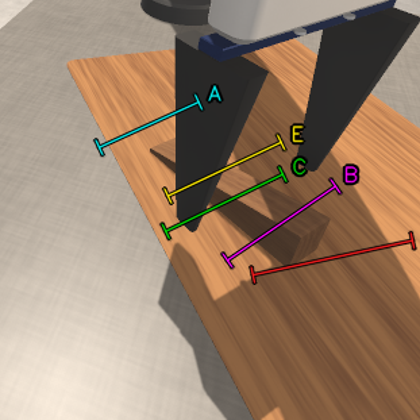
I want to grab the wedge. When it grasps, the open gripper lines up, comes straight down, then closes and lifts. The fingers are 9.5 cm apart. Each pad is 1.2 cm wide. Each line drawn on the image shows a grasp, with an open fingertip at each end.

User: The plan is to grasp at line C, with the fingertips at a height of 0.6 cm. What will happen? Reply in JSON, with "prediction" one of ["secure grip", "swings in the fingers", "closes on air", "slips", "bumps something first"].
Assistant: {"prediction": "secure grip"}
